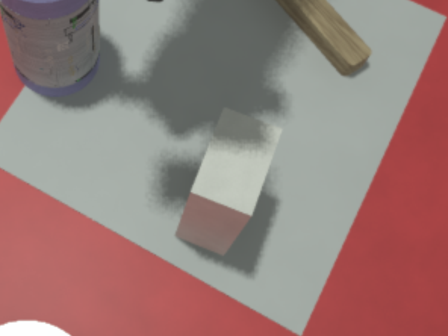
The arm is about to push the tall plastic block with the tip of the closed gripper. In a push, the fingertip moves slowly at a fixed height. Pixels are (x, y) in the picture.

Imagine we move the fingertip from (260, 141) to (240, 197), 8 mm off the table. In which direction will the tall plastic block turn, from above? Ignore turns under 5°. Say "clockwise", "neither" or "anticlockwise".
clockwise
